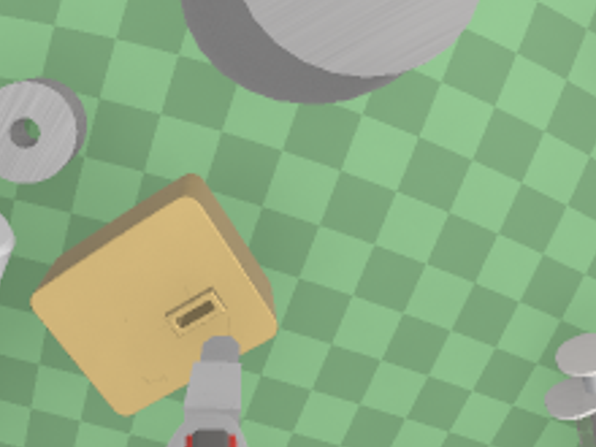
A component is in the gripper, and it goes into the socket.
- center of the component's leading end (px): [222, 336]
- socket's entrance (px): [195, 315]
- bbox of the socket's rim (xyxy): [174, 300, 215, 329]
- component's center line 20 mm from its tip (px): [217, 381]
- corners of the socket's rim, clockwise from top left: [174, 320], [209, 300], [215, 309], [180, 329]
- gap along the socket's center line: 1.1 mm
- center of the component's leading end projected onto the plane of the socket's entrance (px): [222, 335]
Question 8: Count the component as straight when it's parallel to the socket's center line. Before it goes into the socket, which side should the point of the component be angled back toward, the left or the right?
It should be angled back toward the left.
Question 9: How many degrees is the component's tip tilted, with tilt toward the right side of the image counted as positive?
3°
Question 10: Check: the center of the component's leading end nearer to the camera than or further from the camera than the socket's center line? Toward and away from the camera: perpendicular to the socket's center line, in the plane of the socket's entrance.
further
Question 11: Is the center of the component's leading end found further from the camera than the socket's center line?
yes
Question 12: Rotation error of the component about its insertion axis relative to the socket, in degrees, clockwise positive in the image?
+32
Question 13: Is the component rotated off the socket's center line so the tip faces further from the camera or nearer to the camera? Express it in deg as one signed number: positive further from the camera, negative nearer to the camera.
-8
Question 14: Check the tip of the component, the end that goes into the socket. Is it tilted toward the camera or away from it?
Toward the camera
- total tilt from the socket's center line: 8°
